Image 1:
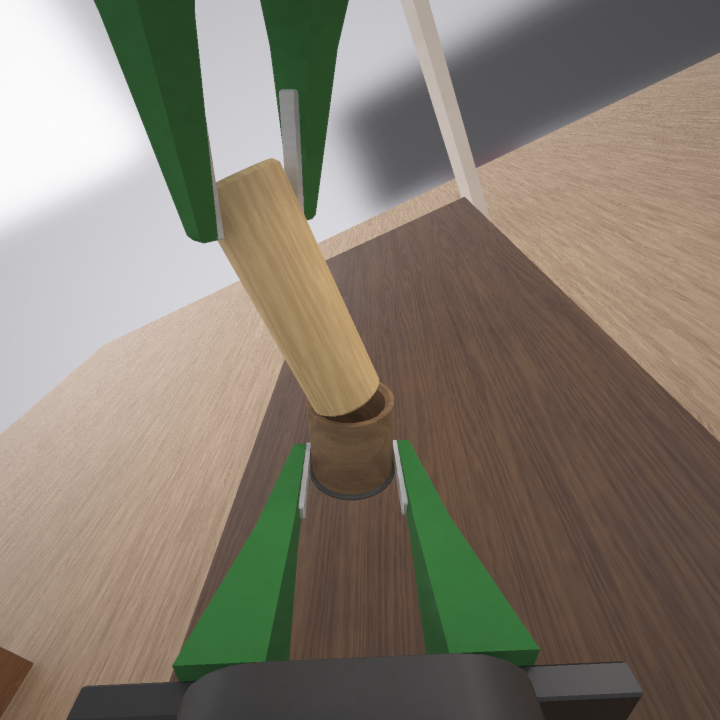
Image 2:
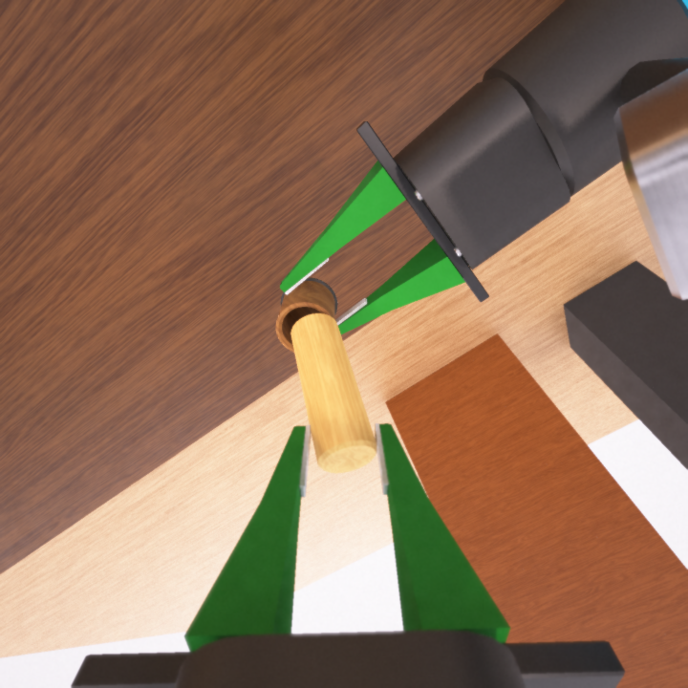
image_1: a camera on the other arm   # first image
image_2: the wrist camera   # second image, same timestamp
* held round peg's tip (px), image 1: (347, 395)
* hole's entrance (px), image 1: (350, 398)
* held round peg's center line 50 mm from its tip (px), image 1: (279, 263)
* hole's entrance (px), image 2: (305, 329)
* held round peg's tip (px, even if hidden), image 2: (314, 329)
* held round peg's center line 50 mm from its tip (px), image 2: (334, 407)
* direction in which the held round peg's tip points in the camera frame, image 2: [-0.23, -0.72, 0.66]
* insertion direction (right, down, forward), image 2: [-0.01, -0.50, 0.87]
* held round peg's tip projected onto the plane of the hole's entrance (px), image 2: (314, 324)
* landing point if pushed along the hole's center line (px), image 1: (347, 407)
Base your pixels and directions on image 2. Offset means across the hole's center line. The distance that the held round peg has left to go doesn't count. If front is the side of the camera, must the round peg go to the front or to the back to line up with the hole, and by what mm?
To the back, 3.9 mm.
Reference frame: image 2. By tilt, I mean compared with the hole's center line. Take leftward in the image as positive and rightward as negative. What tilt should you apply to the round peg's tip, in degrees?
-15°
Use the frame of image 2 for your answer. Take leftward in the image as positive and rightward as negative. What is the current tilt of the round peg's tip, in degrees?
15°
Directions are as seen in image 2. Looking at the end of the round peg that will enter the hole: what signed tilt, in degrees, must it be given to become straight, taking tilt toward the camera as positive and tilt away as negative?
-15°
